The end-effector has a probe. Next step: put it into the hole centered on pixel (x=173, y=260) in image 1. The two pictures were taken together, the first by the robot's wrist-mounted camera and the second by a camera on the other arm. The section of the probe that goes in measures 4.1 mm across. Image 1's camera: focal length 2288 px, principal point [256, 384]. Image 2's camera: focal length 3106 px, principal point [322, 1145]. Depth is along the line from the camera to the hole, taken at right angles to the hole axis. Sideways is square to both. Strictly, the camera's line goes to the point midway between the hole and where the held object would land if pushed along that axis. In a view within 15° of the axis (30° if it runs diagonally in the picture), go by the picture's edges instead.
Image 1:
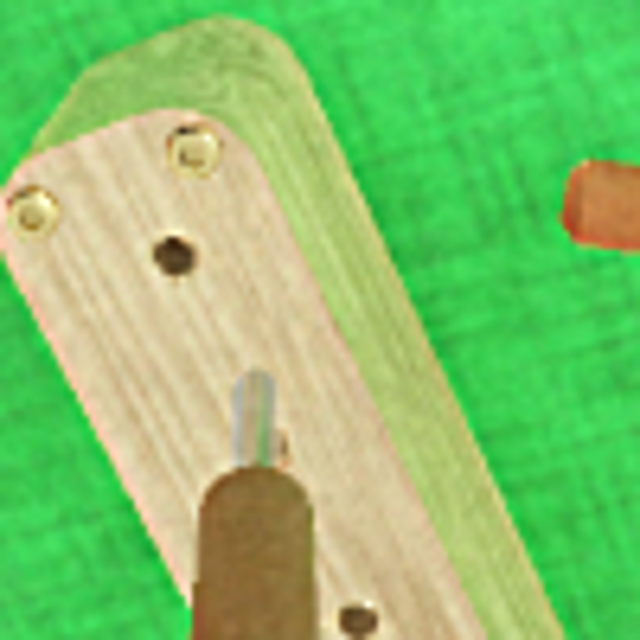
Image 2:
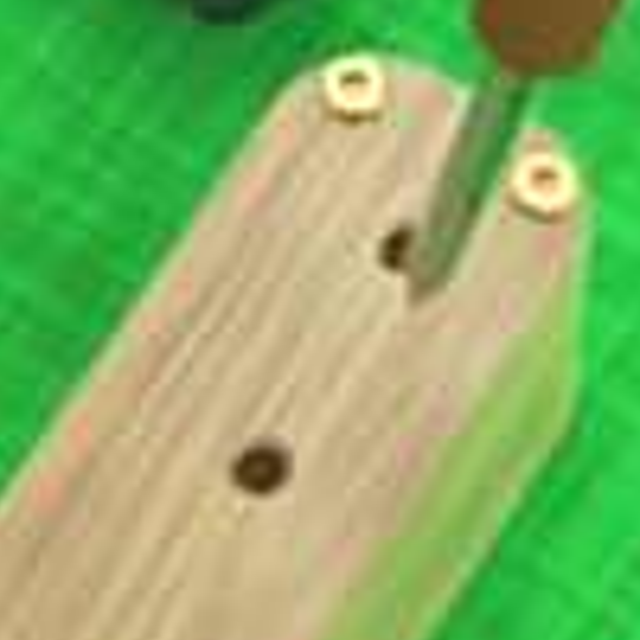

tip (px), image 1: [256, 369]
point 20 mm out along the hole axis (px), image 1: [133, 344]
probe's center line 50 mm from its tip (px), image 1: [256, 565]
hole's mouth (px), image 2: [406, 245]
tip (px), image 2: [412, 305]
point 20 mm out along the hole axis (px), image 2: [404, 105]
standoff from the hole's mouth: 11.0 mm
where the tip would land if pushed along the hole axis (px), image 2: [412, 375]
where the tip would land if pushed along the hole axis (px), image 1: [272, 322]
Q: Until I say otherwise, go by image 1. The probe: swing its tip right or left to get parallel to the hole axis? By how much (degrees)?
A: right, 5 degrees
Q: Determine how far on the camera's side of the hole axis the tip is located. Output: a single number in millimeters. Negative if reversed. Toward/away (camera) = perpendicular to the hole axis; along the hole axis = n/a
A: -2.3
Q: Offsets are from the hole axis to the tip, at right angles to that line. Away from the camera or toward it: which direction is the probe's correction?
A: Toward the camera.
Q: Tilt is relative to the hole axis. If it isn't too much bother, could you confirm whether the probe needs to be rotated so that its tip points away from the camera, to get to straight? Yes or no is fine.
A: No
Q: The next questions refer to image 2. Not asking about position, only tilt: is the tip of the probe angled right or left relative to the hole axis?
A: left
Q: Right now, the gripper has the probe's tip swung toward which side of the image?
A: Left
